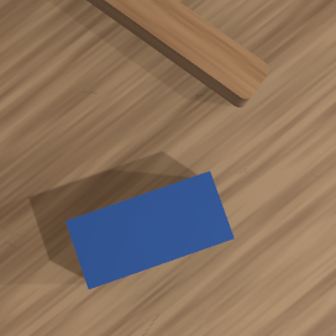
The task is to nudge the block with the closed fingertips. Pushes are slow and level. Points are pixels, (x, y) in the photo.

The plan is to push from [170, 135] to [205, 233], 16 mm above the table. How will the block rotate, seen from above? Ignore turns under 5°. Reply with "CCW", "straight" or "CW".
CW
